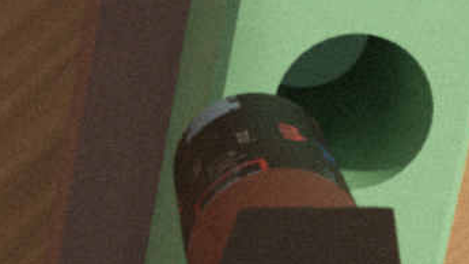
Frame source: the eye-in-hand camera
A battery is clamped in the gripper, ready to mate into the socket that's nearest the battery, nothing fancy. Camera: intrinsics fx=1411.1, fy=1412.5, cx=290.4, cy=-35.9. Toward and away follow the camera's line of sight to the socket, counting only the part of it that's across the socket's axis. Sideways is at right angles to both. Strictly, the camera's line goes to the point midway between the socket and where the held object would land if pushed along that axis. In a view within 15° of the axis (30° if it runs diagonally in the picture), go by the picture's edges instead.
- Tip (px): (251, 166)
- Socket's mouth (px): (353, 112)
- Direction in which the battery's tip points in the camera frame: [-0.14, -0.21, 0.97]
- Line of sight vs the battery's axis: 21.2°
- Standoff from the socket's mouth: 11.9 mm
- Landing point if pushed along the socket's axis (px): (241, 133)
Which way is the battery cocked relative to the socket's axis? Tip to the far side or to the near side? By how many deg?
0.2° to the near side
